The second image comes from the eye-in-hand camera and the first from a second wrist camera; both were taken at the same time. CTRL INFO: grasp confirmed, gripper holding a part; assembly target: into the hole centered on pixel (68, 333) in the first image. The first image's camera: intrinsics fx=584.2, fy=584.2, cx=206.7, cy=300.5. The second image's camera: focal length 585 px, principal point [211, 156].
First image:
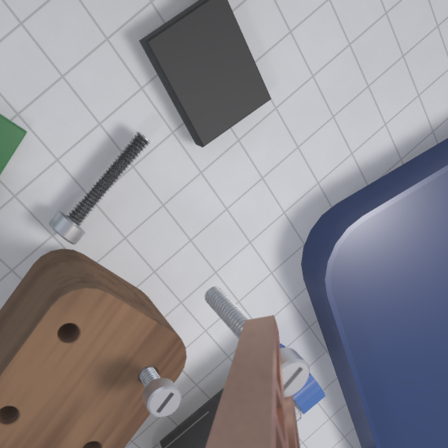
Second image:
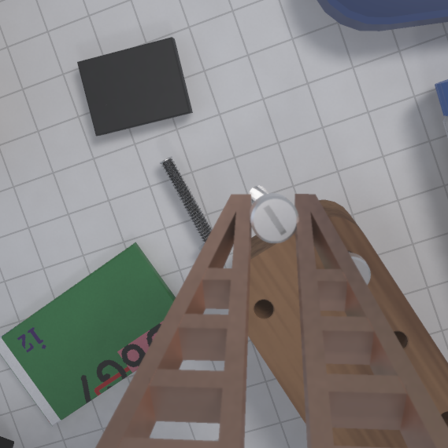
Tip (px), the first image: [213, 294]
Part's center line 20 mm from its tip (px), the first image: [245, 329]
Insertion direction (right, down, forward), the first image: [-0.39, -0.39, 0.83]
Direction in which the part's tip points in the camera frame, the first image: [-0.42, -0.48, 0.77]
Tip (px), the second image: [258, 194]
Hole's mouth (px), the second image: [263, 309]
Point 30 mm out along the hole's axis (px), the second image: [262, 344]
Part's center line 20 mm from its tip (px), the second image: [264, 204]
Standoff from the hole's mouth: 17.6 mm
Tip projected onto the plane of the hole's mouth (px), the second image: [259, 187]
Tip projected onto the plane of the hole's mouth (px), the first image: [191, 273]
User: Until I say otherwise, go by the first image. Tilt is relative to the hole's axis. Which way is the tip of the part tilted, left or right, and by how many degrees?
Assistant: Left, 2 degrees
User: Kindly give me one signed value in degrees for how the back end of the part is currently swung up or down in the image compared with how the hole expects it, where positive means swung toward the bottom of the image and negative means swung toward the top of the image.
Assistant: +6°
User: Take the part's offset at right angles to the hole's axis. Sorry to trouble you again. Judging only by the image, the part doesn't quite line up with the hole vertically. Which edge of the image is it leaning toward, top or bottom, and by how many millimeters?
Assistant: Top, 13.3 mm
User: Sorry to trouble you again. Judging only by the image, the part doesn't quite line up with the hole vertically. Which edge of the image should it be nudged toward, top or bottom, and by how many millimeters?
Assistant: Bottom, 13.3 mm
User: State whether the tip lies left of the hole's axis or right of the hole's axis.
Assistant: Right
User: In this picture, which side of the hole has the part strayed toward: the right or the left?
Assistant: It has strayed toward the right.
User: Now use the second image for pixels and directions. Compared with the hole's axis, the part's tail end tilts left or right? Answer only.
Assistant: Right
